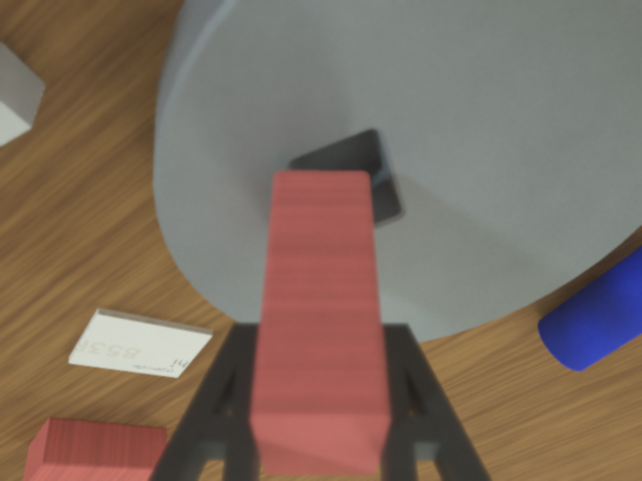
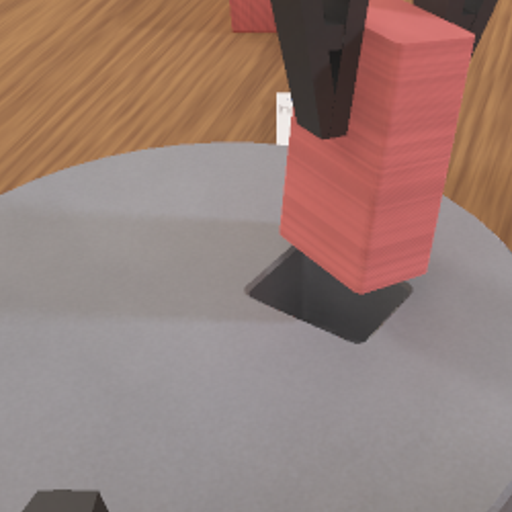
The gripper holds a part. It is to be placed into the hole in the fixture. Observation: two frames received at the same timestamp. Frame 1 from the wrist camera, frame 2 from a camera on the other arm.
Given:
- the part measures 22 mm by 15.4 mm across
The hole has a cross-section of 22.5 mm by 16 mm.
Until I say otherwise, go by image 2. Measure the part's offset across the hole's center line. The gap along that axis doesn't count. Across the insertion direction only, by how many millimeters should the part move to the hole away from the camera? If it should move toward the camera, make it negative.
-5.1 mm
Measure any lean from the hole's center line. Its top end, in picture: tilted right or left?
right
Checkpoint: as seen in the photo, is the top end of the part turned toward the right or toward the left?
right
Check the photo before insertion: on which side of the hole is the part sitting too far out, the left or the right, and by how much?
The right, 3.9 mm
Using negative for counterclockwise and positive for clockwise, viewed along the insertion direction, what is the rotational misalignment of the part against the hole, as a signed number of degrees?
+18°
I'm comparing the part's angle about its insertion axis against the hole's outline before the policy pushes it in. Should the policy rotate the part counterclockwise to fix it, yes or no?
Yes.
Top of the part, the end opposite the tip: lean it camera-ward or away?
Camera-ward
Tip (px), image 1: (321, 217)
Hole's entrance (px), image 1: (350, 192)
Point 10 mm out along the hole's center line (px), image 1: (365, 231)
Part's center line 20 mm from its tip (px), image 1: (320, 314)
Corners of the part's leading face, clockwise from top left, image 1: (273, 170), (369, 171), (361, 256), (281, 256)
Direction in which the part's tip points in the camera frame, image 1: [0.00, -0.75, 0.66]
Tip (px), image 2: (352, 252)
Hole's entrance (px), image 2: (329, 289)
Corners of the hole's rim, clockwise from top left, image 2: (244, 291), (301, 241), (412, 287), (360, 343)
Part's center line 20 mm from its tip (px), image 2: (369, 140)
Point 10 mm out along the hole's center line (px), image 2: (328, 241)
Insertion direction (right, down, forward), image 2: [-0.05, 0.73, 0.68]
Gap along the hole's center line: 3.8 mm
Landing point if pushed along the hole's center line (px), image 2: (352, 269)
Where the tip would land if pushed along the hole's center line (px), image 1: (317, 203)
